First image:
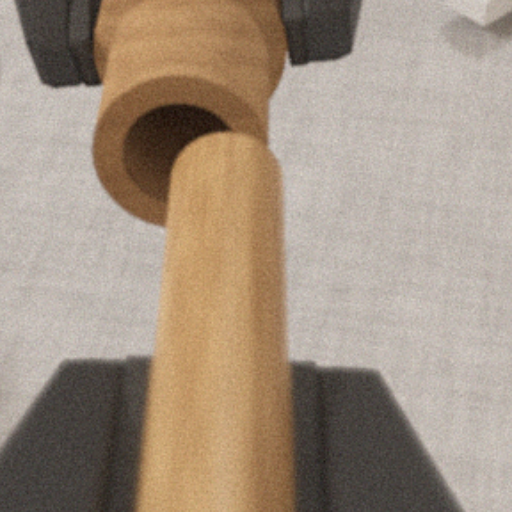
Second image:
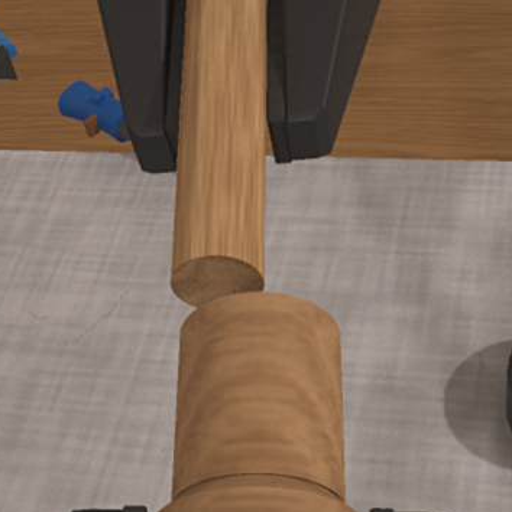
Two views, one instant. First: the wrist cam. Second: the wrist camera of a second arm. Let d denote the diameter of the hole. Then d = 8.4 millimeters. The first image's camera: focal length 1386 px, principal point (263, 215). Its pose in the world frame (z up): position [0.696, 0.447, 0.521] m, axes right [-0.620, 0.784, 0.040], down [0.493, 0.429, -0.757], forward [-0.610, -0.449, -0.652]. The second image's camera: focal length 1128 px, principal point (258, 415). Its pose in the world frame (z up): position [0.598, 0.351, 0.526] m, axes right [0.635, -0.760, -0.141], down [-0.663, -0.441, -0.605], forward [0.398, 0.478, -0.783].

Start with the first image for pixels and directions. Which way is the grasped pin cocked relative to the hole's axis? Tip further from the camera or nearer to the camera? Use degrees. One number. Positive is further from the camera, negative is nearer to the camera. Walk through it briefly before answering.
If it were straight, the grasped pin would be seen about 31° from end-on
It's seen about 31° from end-on
Its rear end leans 31 - 31 = 0°
Final answer: 0
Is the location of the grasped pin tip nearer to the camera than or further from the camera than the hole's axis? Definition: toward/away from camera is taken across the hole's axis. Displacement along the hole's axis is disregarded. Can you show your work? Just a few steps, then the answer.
The first image: tip at (227, 181), hole at (180, 155)
The second image: tip at (217, 284), hole at (260, 338)
Let g be the gap along the axis, d the offset away from the first image's camera, and s the offset to the right in the first image
s ≈ 3.4 mm
In the first image it looks 1.5 mm out along the axis: 0.5 g + 0.86 d - 0.03 s = 1.5
In the second image it looks 4.4 mm out along the axis: 0.84 g - 0.54 d - 0.1 s = 4.4
Solving: g = 5.0 mm, d = -1.0 mm
Final answer: Nearer
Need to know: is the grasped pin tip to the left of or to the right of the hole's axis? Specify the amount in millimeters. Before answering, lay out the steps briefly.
Tip at (227, 181), hole at (180, 155)
Gap along the axis ≈ 5.0 mm
Pushed straight in, it lands at (229, 145)
Its miss has a component of 47.5 px to the right
Scale that way ≈ 14.09 px/mm
Offset = 47.5 / 14.09 = 3.4 mm
Final answer: Right, 3.4 mm
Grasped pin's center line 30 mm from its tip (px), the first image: (216, 495)
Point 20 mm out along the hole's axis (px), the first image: (164, 325)
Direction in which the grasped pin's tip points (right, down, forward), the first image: [0.00, -0.54, 0.84]
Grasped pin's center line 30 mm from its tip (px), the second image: (226, 24)
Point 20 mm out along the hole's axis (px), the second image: (262, 148)
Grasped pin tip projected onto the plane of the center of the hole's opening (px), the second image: (215, 335)
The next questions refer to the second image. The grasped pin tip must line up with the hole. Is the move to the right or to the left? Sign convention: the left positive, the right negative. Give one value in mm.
-3.5
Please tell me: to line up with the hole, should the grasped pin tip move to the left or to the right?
Right
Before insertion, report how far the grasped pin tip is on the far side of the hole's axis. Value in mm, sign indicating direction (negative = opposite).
-0.3
